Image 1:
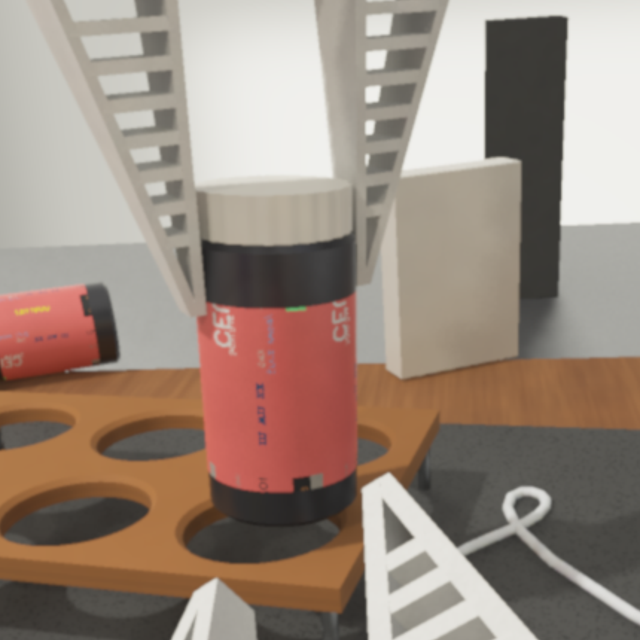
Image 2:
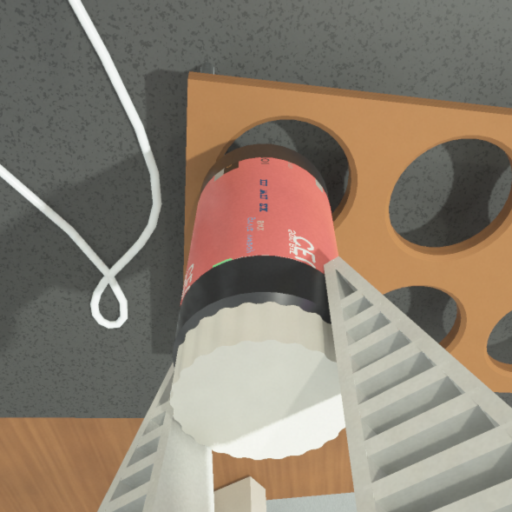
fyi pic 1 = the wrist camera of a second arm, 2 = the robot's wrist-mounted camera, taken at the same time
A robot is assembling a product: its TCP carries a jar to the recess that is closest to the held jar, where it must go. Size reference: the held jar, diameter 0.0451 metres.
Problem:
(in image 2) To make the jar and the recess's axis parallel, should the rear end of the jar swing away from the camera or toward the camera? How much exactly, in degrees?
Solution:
1 degree toward

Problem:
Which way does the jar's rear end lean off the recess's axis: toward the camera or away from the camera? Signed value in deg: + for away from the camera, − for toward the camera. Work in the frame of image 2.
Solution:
1

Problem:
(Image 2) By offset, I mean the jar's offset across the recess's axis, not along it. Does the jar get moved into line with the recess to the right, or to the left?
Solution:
right

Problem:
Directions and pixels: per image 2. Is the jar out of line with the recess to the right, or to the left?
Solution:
left

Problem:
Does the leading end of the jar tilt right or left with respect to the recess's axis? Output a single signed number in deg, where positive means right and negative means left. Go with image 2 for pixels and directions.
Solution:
3
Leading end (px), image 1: (284, 498)
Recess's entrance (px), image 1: (261, 522)
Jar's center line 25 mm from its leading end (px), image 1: (281, 421)
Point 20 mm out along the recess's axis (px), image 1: (254, 463)
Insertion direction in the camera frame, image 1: [0.06, 0.88, 0.47]
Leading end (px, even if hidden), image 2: (264, 201)
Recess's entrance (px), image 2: (284, 188)
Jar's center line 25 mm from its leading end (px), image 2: (264, 241)
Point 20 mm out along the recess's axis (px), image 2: (289, 216)
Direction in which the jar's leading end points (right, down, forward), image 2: [-0.03, -0.66, 0.75]
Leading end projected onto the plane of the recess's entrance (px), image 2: (263, 191)
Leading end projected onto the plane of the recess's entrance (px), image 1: (286, 521)
